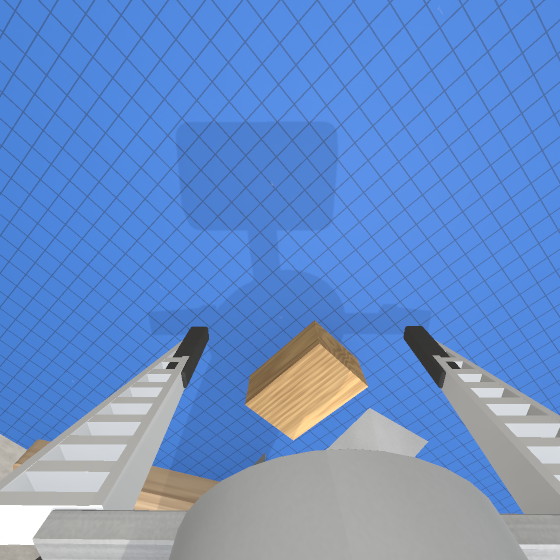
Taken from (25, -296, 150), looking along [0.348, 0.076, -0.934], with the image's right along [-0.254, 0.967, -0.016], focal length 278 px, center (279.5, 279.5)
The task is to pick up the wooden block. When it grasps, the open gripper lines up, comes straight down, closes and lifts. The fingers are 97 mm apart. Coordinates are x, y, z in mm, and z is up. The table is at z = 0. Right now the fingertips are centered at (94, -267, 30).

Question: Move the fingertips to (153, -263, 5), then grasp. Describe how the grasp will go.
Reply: It slips out as the fingers close.

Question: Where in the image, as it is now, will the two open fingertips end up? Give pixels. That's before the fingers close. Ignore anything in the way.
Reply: (210, 388) and (357, 388)

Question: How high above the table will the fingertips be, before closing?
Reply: 5 mm
